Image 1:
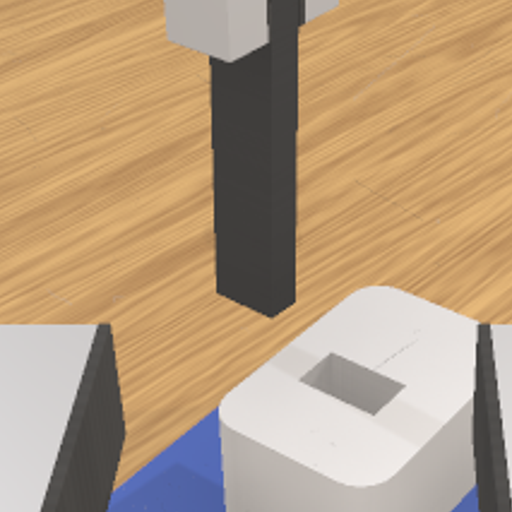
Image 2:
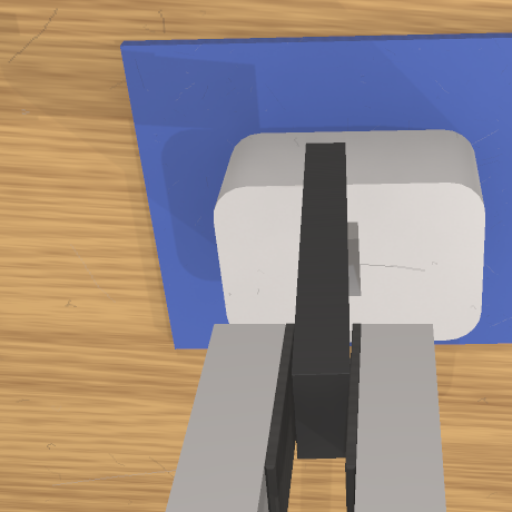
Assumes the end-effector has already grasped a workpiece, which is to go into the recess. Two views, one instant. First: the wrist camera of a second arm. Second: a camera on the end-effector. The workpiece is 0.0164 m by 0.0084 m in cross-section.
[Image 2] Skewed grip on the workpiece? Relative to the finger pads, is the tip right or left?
left
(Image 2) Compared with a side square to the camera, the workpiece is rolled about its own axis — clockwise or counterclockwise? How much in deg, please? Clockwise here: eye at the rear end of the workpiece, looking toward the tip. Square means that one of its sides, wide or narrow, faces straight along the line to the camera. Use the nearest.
3 degrees counterclockwise
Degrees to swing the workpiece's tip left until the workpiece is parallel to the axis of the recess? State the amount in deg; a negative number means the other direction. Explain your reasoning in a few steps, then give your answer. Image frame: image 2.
Tip at [327, 177]
50 mm back along its center line: [324, 306]
If it were straight, that would be at [312, 305]
The difference has a component of 12.3 px right
At about 5.79 px/mm, that's 12.3 / 5.79 = 2.1 mm
Its rear end leans asin(2.1 / 50) = 2° that way, so its tip points left
=> -2
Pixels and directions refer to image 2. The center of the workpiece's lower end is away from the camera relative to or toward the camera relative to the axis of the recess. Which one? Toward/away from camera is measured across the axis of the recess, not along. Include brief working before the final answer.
Image 2: tip at [327, 177], recess at [333, 260]
Image 1: tip at [255, 298], recess at [352, 383]
Let g be the gap along the axis, d the offset away from image 2's camera, and s the offset to the right in image 2
s ≈ -3.3 mm
In image 2 it looks -17.6 mm out along the axis: 0.51 g + 0.86 d + 0.01 s = -17.6
In image 1 it looks 19.1 mm out along the axis: 0.77 g - 0.43 d + 0.46 s = 19.1
Solving: g = 11.5 mm, d = -27.3 mm
=> toward
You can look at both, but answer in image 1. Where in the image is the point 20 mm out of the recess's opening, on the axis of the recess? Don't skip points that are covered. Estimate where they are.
[352, 310]
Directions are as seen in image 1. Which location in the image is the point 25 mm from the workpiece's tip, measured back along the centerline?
[254, 202]
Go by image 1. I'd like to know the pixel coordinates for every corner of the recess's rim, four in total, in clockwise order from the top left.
[297, 380], [331, 352], [406, 385], [374, 415]
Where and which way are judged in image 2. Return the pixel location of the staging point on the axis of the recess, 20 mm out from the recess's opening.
[329, 306]
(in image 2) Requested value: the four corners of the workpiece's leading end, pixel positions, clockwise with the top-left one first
[305, 143], [345, 142], [347, 211], [309, 211]
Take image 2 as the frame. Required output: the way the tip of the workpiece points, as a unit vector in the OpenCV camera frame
[-0.04, -0.57, 0.82]
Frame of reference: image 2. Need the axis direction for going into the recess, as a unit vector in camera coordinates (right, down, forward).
[0.00, -0.57, 0.82]
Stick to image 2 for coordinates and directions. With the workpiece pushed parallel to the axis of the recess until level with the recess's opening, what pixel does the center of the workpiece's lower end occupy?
[329, 155]
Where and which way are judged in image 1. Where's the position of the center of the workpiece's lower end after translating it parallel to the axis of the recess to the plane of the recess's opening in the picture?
[257, 338]
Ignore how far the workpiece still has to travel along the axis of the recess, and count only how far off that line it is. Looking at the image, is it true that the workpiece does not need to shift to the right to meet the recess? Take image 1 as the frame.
No
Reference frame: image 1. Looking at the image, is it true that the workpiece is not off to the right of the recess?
Yes
